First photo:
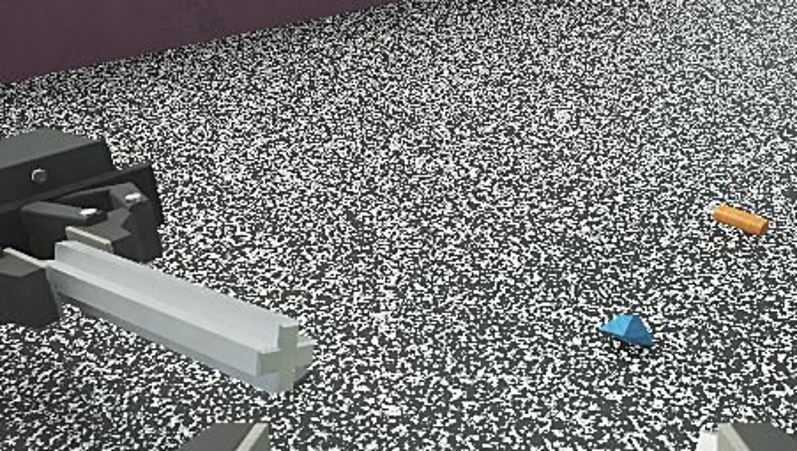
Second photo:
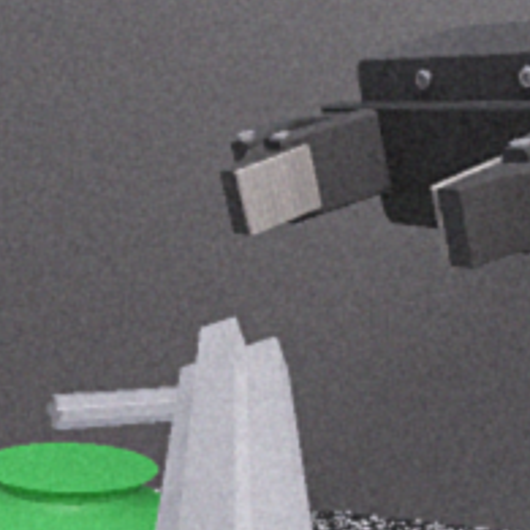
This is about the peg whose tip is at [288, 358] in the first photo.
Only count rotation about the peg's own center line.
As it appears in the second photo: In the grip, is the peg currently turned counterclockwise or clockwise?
counterclockwise

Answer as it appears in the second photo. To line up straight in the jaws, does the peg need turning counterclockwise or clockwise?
clockwise
